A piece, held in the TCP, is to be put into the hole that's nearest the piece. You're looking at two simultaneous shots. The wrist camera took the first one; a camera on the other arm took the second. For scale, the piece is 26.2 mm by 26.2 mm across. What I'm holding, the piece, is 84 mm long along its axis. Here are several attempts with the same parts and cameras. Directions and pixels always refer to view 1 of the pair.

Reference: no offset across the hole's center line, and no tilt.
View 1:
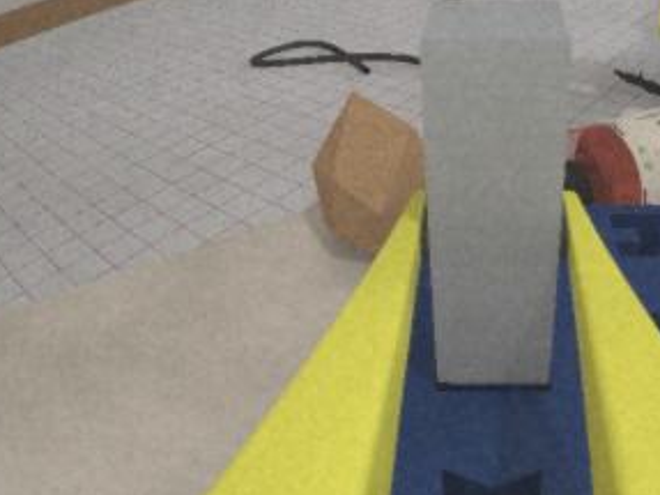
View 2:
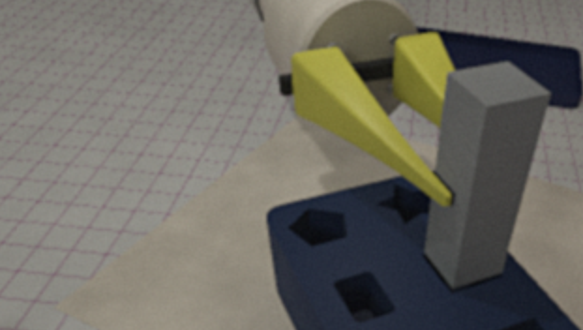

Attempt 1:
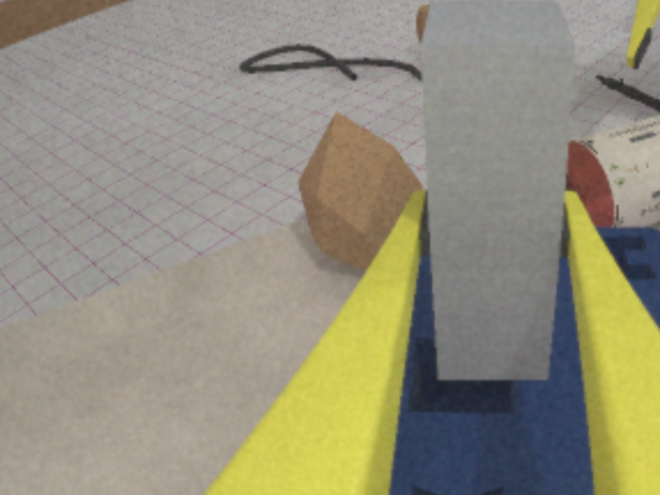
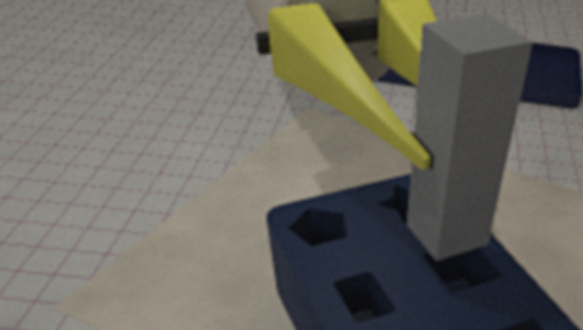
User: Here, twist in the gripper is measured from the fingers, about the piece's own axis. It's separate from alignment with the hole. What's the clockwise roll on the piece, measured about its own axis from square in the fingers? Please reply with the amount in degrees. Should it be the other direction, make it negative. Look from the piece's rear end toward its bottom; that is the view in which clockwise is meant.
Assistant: -1
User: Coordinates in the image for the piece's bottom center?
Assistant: [492, 341]
